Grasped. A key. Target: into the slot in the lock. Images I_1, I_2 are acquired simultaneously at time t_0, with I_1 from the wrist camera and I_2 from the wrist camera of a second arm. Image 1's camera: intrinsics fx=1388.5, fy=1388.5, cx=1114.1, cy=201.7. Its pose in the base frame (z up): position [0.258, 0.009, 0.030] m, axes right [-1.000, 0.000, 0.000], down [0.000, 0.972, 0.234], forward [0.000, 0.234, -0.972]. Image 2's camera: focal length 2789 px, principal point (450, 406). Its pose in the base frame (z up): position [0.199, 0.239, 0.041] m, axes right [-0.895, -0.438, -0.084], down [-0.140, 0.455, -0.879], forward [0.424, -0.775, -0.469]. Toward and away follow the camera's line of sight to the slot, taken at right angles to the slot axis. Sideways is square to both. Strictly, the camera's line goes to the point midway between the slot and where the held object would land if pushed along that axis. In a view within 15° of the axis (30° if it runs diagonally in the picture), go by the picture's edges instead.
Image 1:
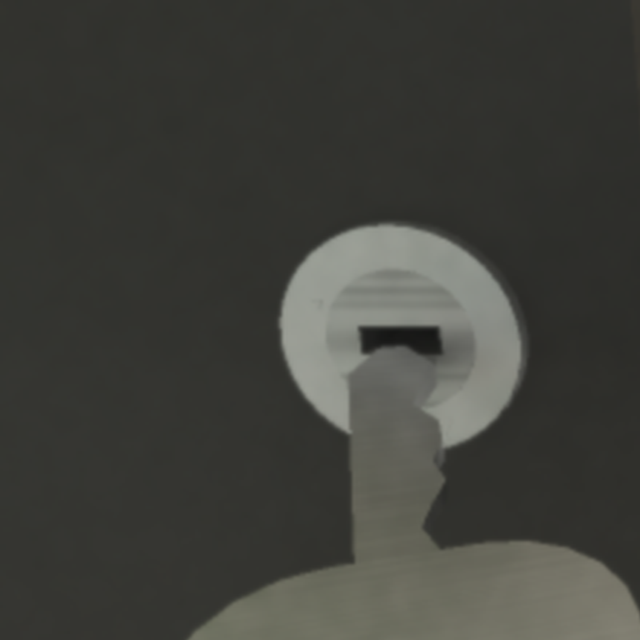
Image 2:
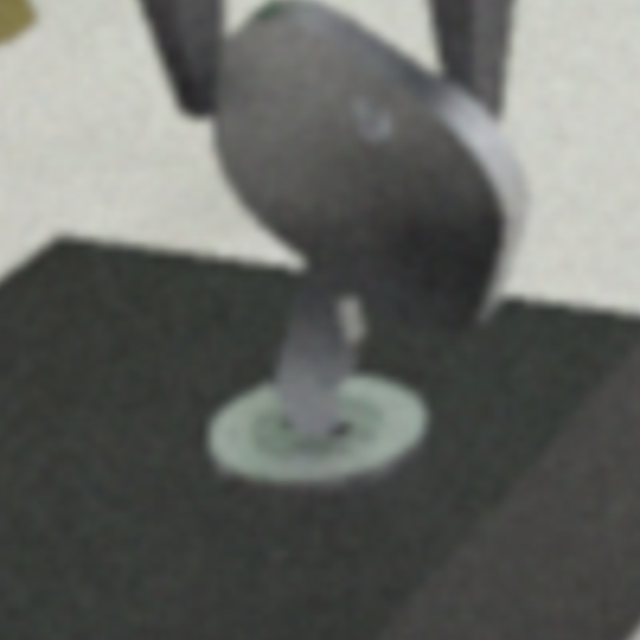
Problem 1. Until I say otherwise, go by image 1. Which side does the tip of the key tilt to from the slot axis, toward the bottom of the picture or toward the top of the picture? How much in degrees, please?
up, 31°

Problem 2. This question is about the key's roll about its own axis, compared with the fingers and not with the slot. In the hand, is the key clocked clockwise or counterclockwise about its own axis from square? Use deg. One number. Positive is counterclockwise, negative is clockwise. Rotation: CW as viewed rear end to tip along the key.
-13

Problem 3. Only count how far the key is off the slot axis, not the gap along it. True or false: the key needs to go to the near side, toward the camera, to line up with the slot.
True

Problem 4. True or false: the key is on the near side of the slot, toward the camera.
False

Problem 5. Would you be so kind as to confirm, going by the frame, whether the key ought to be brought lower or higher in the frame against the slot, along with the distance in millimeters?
Higher, 0.7 mm

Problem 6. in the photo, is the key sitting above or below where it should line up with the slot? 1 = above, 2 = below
2

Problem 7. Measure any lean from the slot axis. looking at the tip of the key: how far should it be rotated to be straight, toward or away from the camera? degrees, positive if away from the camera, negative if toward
-12°

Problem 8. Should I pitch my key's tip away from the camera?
No.

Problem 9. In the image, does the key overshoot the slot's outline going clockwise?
Yes.

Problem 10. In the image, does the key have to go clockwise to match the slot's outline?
No.
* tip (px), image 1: (391, 357)
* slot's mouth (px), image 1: (401, 340)
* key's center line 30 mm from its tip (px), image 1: (412, 630)
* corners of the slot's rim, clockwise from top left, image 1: (358, 326), (440, 326), (443, 355), (362, 355)
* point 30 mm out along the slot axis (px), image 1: (158, 501)
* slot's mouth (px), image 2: (316, 426)
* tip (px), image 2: (305, 423)
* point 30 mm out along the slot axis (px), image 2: (279, 121)
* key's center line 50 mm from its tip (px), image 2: (386, 80)
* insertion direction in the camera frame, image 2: [0.08, 0.88, 0.47]
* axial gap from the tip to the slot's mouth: 0.0009 m
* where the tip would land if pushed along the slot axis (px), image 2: (306, 431)
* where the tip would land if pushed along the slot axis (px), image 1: (397, 354)
